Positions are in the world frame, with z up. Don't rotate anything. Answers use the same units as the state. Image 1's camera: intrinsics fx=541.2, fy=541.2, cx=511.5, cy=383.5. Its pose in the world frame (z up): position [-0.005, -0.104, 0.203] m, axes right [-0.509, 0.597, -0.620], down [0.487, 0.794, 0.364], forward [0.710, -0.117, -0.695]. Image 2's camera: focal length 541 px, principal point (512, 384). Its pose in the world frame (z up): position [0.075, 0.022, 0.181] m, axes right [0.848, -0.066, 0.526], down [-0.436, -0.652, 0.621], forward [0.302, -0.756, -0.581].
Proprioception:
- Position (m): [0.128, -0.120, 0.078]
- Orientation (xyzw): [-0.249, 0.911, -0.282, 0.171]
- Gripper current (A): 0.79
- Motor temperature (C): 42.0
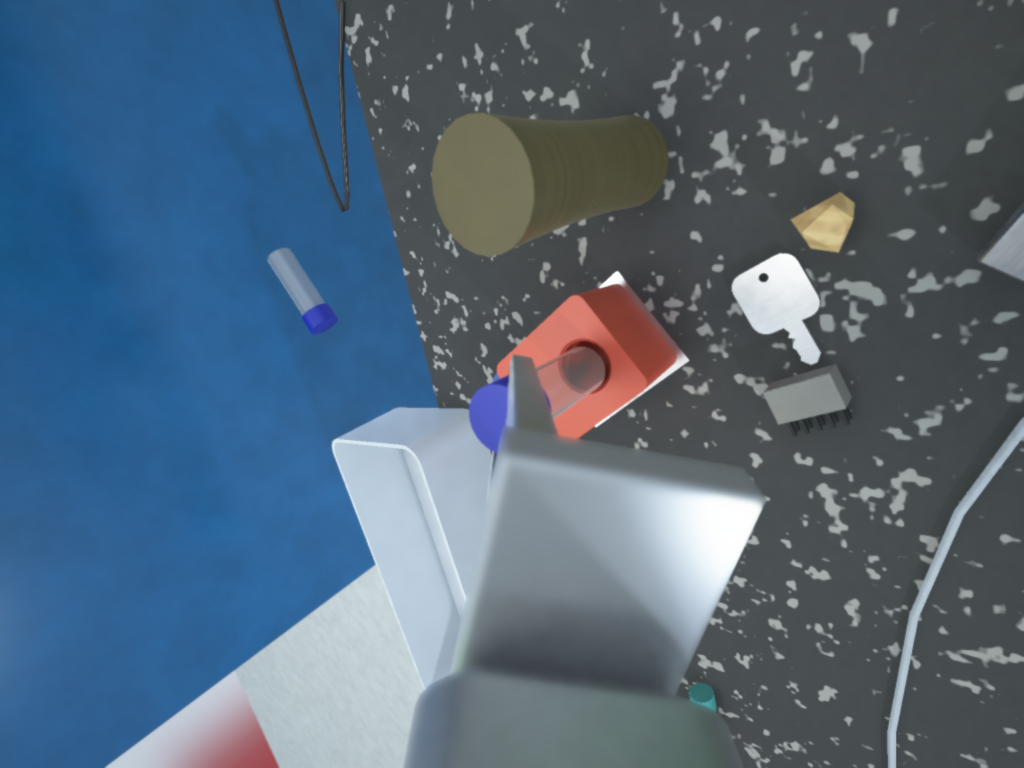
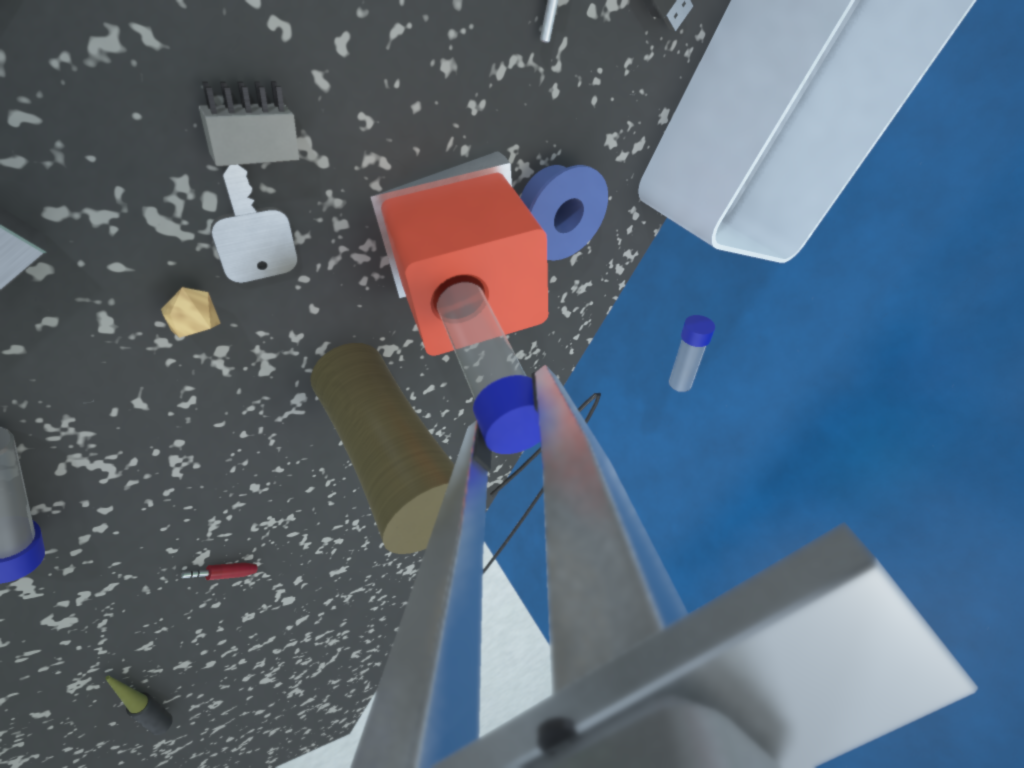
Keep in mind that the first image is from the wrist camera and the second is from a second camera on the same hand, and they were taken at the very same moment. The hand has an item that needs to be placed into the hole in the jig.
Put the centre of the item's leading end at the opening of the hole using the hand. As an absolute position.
[0.129, -0.121, 0.076]
